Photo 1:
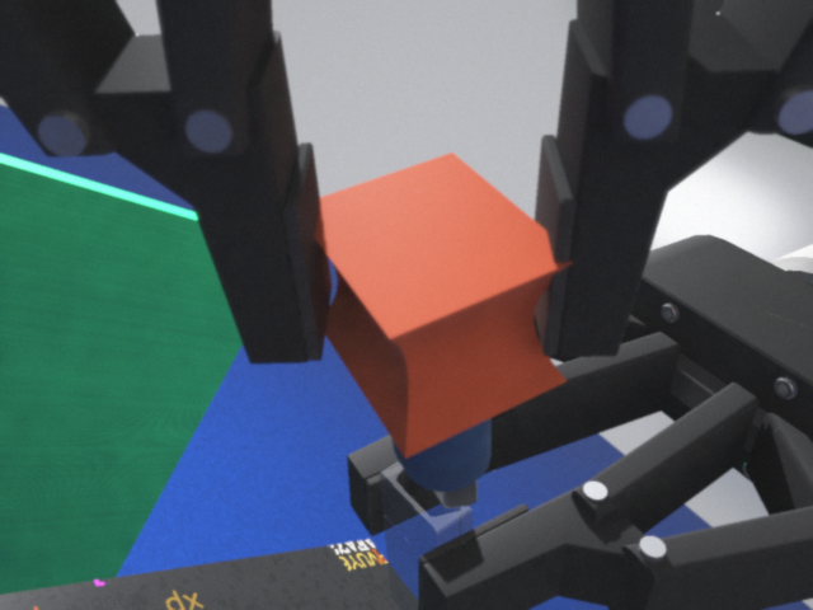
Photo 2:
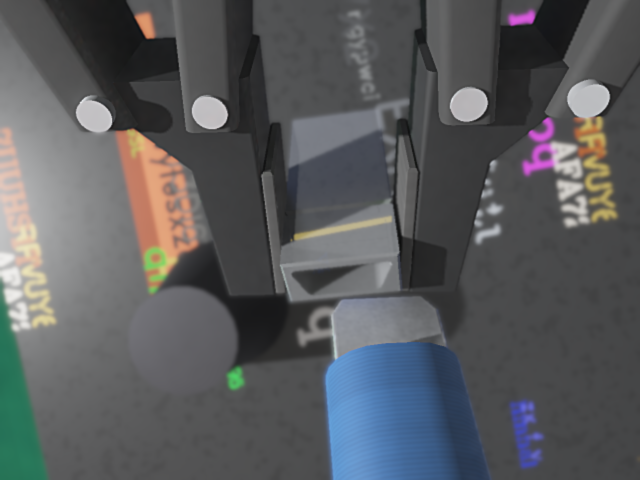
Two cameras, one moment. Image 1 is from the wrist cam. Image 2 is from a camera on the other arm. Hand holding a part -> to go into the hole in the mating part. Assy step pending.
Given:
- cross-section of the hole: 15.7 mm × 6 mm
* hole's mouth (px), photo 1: [424, 490]
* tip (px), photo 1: [443, 484]
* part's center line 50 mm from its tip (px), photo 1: [429, 274]
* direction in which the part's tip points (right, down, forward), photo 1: [0.07, 0.74, 0.66]
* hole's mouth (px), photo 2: [342, 279]
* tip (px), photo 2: [380, 306]
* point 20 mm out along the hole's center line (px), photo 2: [345, 389]
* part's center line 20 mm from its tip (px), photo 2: [403, 437]
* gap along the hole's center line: 0.7 cm
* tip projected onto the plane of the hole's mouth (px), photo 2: [377, 274]
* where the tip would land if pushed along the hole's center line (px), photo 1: [444, 508]

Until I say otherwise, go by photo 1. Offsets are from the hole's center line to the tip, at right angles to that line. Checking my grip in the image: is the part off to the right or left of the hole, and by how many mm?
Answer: Right, 4 mm

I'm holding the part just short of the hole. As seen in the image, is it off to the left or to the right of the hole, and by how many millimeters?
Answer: To the right, 4 mm

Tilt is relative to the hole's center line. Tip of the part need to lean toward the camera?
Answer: Yes

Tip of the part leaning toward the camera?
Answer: No

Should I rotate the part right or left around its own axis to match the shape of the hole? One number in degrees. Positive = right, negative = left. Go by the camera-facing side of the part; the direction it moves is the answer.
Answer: 9

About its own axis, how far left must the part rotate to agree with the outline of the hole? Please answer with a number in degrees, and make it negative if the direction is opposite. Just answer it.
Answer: -9

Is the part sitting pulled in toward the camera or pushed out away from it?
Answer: Pulled in toward the camera, 4 mm.

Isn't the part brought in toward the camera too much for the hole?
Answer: Yes
